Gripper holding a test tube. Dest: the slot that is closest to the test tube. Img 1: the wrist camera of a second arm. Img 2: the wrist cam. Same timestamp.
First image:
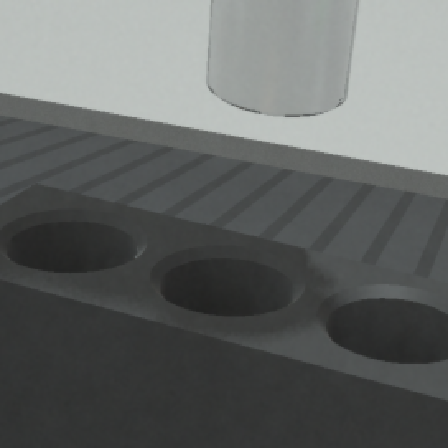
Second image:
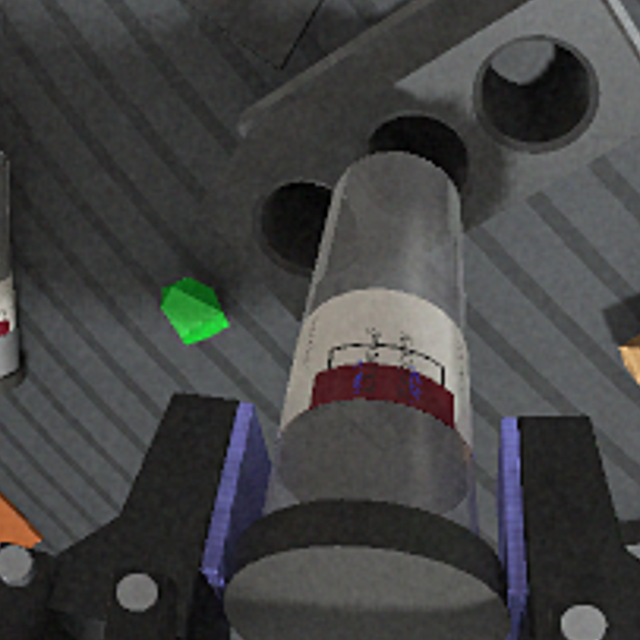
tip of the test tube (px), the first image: (276, 92)
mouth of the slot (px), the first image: (228, 278)
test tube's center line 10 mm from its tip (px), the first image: (281, 39)
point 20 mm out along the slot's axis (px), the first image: (231, 185)
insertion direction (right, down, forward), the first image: [-0.07, 0.84, 0.54]
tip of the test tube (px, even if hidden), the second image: (396, 207)
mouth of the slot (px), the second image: (415, 167)
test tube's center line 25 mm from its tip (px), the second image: (389, 274)
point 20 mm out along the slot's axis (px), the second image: (407, 206)
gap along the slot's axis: 36.8 mm
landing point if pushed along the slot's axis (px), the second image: (412, 134)
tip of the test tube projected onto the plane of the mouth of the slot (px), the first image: (265, 268)
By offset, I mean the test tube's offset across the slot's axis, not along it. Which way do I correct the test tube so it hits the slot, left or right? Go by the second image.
right
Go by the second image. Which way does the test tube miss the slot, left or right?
left
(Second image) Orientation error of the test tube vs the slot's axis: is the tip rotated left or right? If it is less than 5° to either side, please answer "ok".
ok
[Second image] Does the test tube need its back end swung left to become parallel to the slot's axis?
yes
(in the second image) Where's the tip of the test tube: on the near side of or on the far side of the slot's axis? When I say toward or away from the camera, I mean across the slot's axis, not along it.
near side
